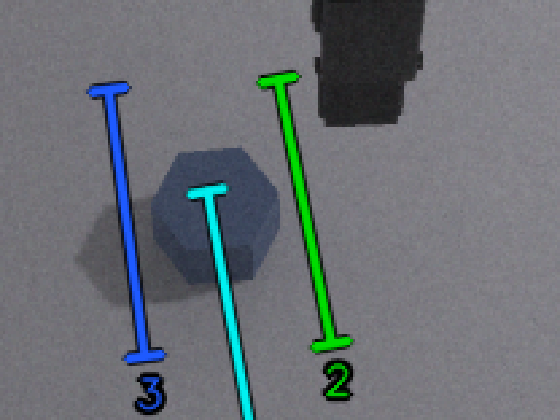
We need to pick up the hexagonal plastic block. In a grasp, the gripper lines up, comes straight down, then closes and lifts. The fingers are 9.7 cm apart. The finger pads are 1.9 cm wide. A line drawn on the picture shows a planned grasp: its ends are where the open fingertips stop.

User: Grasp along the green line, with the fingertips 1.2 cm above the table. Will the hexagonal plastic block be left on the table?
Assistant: Yes
